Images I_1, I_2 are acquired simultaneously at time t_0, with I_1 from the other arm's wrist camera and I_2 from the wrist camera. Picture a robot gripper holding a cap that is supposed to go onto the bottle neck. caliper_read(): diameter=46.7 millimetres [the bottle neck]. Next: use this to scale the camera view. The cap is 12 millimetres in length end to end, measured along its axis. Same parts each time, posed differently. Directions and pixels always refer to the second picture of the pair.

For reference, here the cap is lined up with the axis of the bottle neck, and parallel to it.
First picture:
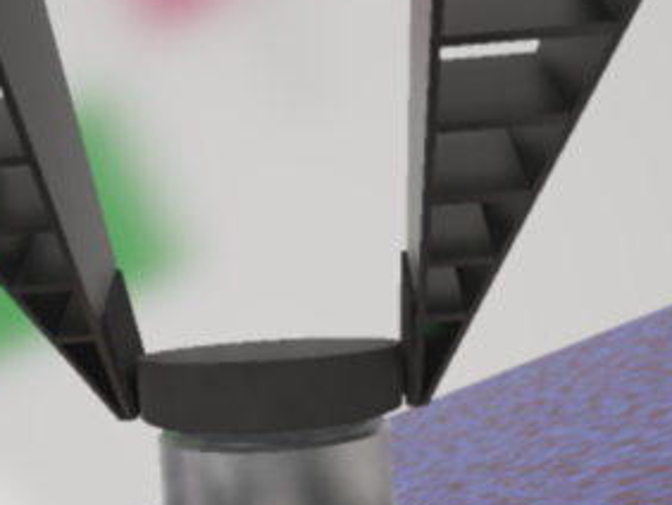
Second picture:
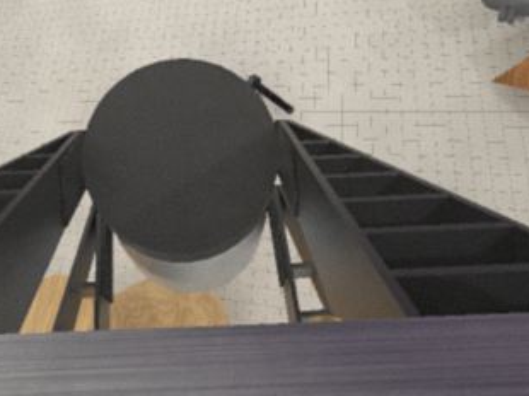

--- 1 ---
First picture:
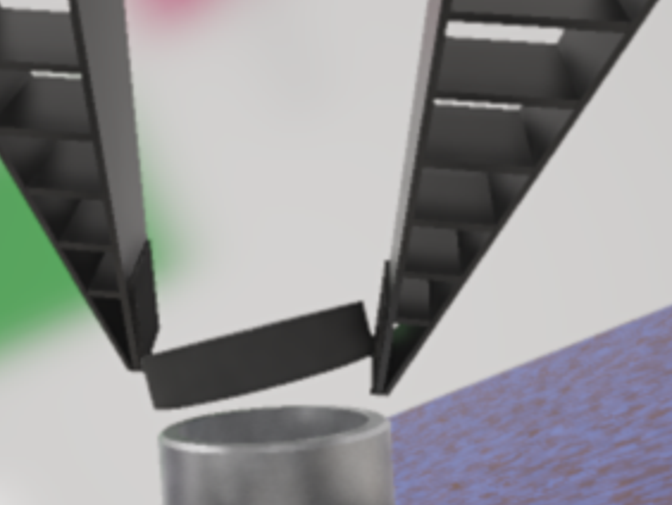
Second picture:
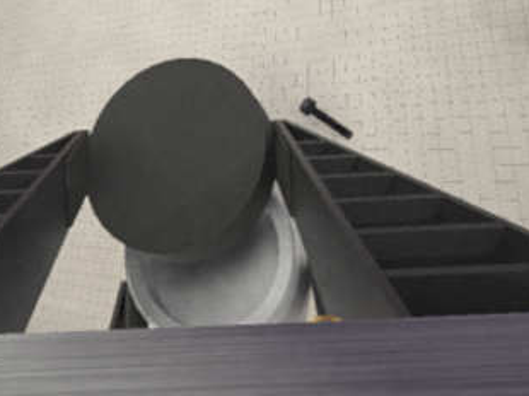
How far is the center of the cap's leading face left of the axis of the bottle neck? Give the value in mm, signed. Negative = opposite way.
3.9
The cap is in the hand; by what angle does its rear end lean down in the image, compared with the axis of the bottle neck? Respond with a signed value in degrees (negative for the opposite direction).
-1
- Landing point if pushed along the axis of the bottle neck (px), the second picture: x=191, y=167
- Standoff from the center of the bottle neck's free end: 6.3 mm
